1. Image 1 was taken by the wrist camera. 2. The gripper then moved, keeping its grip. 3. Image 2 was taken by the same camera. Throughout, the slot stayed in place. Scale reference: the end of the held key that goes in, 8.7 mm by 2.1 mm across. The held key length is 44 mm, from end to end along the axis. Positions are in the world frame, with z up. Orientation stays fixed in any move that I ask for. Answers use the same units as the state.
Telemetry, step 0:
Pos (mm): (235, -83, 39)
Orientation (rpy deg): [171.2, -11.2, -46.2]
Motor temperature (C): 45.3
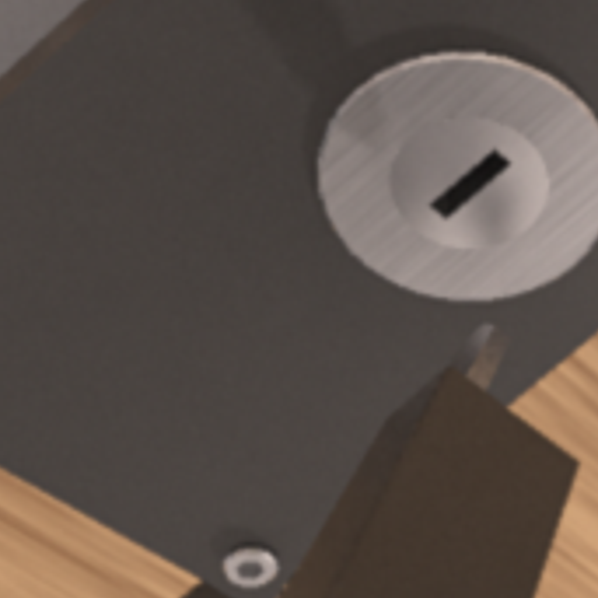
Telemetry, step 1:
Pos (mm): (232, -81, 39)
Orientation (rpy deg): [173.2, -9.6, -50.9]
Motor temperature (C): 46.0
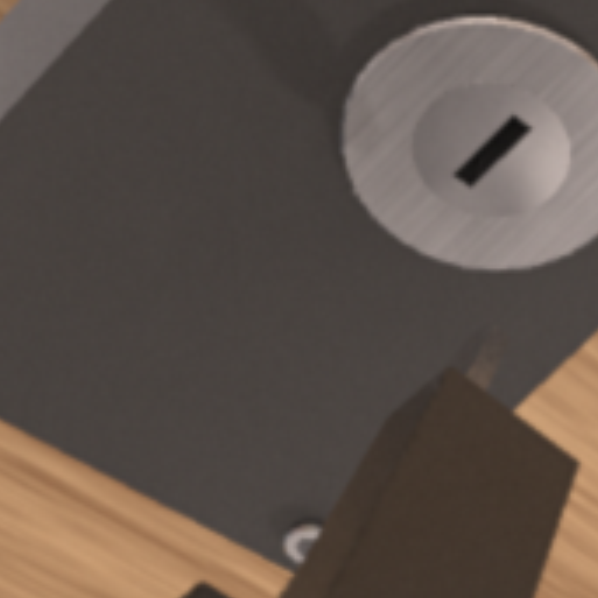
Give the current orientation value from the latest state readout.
[173.2, -9.6, -50.9]
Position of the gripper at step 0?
(235, -83, 39)
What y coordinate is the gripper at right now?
-81 mm
